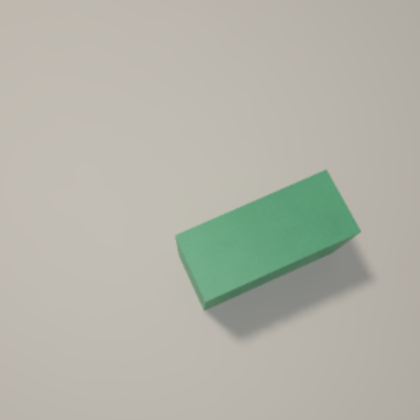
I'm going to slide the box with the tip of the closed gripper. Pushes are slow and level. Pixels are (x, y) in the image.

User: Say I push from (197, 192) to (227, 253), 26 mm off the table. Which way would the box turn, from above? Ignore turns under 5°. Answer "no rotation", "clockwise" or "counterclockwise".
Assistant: counterclockwise
